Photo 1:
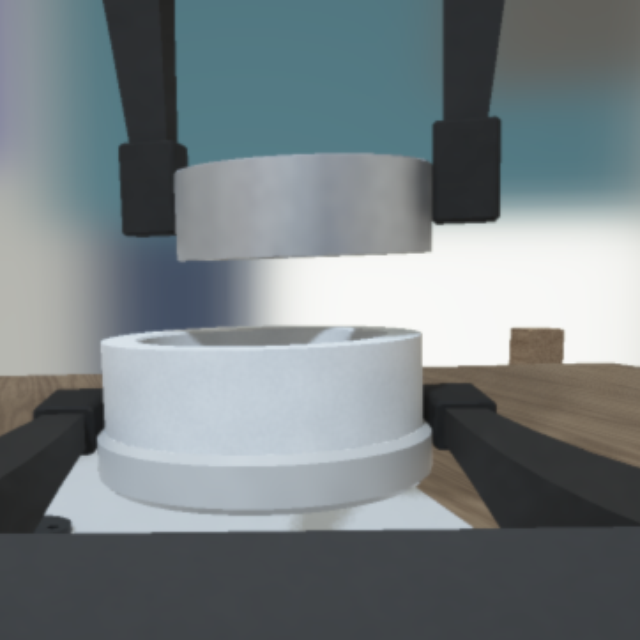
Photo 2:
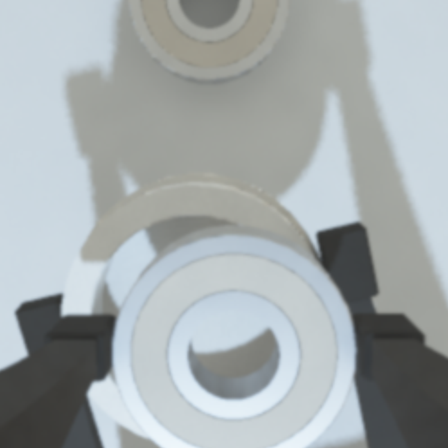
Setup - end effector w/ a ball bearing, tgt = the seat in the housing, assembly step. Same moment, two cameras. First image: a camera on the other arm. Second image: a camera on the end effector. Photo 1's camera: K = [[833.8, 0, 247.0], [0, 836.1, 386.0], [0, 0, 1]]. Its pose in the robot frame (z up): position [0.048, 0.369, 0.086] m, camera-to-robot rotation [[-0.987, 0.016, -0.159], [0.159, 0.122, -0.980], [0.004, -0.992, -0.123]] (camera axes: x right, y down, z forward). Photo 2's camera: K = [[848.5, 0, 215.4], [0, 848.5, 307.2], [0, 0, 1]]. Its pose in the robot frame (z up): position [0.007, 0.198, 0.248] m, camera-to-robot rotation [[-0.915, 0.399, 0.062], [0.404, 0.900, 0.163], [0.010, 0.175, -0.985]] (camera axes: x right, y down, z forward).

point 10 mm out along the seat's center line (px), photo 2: [193, 331]
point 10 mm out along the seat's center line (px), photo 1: [259, 277]

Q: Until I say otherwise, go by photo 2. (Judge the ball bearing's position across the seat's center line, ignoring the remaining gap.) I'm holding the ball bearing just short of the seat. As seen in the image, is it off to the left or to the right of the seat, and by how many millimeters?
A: To the right, 8 mm

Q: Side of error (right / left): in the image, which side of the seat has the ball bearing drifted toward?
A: Right
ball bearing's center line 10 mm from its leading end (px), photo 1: [302, 196]
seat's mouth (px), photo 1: [261, 335]
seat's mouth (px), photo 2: [195, 320]
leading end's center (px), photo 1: [303, 256]
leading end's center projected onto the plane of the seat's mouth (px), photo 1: [305, 335]
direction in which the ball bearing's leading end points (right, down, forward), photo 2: [0.02, -0.20, 0.98]
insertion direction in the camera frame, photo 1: [0.03, 0.99, 0.13]
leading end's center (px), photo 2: [233, 336]
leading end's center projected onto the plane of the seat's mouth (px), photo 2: [233, 322]

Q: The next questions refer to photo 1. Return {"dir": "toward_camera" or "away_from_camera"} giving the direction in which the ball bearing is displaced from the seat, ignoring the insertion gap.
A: {"dir": "toward_camera"}
